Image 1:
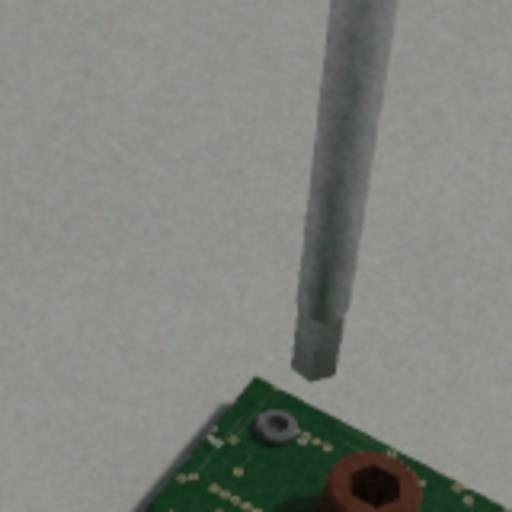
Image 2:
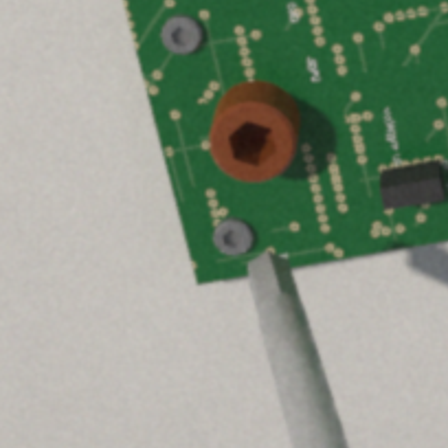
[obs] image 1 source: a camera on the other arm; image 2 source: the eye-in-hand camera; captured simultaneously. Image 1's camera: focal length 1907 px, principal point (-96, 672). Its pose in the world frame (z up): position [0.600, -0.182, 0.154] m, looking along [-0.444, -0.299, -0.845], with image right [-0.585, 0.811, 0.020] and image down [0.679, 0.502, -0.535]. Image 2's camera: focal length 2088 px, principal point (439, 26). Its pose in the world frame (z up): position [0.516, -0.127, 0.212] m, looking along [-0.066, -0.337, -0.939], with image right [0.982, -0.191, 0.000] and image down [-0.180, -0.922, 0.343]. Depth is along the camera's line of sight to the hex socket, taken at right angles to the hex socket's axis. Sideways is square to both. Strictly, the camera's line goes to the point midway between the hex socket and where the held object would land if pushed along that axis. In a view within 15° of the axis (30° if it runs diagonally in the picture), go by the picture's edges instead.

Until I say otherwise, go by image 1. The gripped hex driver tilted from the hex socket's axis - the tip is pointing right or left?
right
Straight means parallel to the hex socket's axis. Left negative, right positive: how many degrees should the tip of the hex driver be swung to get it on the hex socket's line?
-4.5°
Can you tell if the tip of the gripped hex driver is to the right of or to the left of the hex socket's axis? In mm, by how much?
9 mm left
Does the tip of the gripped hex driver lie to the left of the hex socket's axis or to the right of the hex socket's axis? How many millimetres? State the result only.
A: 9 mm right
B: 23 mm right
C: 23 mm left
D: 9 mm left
D
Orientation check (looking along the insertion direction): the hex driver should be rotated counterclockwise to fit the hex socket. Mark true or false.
True
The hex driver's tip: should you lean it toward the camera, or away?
toward
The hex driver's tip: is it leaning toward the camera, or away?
away
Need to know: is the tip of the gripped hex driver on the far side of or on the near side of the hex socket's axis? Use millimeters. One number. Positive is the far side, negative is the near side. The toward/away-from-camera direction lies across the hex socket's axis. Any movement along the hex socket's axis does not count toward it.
2
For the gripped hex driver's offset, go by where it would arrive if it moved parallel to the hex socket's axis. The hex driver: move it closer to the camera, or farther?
Closer
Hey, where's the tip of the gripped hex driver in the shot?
(315, 362)
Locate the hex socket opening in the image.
(374, 486)
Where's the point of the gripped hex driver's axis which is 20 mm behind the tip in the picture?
(333, 230)
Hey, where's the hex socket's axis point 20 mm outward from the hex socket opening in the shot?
(427, 344)
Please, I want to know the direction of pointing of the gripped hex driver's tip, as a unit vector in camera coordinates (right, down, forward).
[0.12, 0.40, 0.91]
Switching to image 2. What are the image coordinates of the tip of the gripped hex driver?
(268, 270)
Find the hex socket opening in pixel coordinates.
(252, 144)
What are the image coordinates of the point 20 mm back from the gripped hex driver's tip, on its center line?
(295, 364)
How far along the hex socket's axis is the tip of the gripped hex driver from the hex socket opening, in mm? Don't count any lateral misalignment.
12 mm
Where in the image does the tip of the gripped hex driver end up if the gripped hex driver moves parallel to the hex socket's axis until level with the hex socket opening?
(277, 218)
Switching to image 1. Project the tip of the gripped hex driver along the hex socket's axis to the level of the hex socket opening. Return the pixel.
(290, 446)
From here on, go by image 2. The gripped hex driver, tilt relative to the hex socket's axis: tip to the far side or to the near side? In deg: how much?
3.0 degrees to the far side
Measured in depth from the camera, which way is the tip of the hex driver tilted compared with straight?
Away from the camera
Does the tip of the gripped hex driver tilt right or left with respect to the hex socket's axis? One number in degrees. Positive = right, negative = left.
-11.4
